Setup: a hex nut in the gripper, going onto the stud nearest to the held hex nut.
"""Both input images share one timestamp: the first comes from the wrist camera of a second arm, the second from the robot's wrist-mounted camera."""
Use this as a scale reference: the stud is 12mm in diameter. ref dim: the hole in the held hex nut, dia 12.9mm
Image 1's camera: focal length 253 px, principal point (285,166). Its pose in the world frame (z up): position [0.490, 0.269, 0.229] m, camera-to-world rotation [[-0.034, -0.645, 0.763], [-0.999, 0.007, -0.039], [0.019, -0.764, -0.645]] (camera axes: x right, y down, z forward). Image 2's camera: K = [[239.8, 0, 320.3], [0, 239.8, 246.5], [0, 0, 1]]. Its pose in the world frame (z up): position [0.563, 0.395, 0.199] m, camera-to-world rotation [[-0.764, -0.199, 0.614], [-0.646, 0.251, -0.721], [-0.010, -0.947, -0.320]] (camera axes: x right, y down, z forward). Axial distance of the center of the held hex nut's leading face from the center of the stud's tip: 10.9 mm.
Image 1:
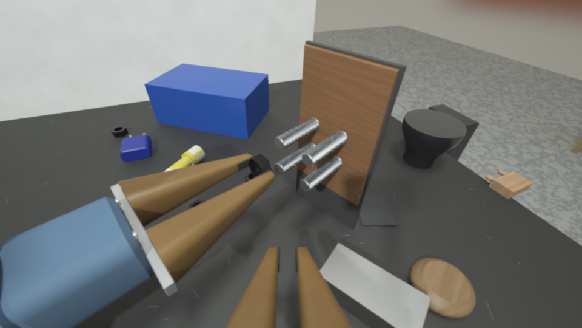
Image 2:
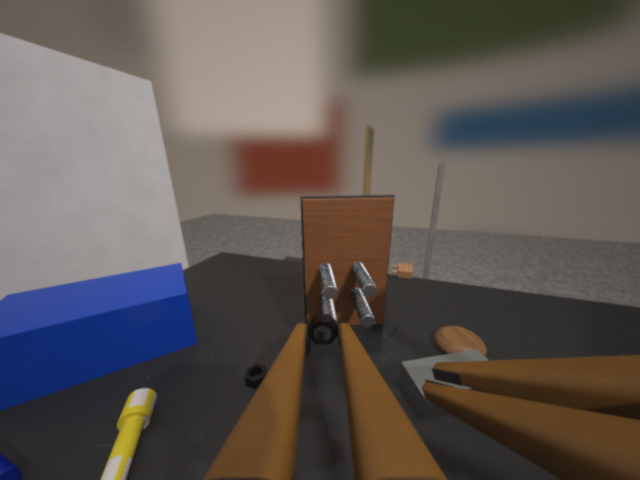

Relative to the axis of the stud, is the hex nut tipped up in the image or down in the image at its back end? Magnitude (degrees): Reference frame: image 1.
up, 3 deg
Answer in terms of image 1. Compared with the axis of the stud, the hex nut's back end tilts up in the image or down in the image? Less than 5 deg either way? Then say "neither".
neither
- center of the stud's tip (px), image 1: (278,169)
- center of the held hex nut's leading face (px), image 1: (264,165)
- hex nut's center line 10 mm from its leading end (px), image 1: (255,170)
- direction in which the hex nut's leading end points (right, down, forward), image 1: [0.74, -0.42, 0.52]
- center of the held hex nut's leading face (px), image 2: (322,324)
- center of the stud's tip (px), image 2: (329,323)
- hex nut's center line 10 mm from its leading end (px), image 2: (322,333)
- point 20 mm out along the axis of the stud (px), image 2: (332,340)
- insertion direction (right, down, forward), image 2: [-0.06, -0.32, 0.95]
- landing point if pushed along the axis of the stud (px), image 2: (321,316)
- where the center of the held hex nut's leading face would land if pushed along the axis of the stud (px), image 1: (273,159)
